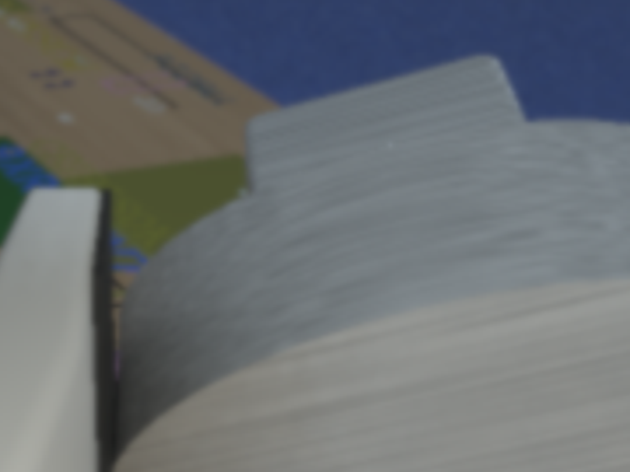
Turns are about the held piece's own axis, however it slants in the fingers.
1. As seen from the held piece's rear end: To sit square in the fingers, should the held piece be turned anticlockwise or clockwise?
Clockwise

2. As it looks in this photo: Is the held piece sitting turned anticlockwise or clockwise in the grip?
Anticlockwise

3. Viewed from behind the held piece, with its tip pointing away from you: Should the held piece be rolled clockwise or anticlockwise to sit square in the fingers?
Clockwise
